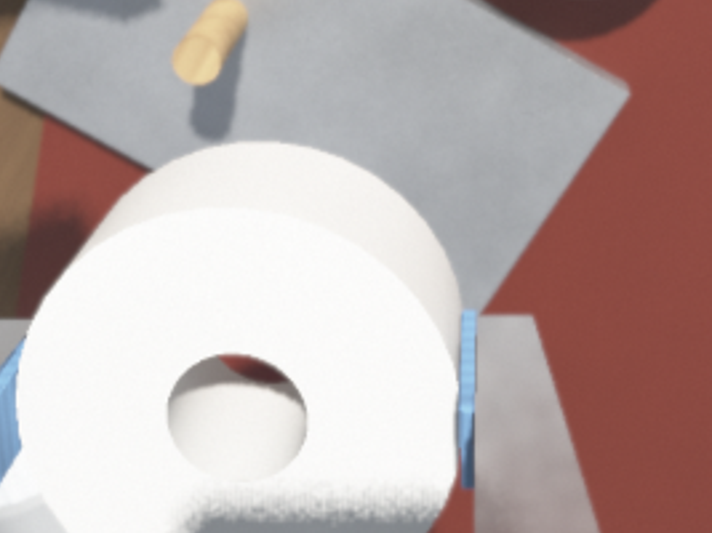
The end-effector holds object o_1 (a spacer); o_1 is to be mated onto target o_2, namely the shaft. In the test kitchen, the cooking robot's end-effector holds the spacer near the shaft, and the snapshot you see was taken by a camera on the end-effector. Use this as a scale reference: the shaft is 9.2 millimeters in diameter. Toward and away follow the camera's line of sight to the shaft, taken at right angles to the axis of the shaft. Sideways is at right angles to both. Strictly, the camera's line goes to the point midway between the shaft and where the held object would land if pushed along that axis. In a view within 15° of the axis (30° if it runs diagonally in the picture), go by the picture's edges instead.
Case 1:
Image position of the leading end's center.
[268, 326]
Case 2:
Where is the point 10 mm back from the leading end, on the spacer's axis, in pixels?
[252, 372]
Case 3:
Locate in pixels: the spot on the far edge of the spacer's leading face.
[187, 479]
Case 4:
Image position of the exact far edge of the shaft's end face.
[186, 81]
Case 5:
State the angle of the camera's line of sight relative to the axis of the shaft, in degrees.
25 deg
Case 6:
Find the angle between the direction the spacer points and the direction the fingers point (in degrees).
0 deg
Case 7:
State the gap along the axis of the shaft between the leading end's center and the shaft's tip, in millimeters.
80.2 mm
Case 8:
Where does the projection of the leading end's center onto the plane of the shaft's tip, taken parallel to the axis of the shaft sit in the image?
[346, 84]
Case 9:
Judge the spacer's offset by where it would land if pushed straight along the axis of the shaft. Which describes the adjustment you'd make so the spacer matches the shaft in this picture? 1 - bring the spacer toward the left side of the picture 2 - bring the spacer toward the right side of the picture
1
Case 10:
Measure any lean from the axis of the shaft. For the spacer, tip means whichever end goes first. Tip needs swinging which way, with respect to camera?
Toward the camera.
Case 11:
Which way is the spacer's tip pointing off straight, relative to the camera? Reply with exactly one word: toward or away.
away
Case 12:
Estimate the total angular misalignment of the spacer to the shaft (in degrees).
3 deg
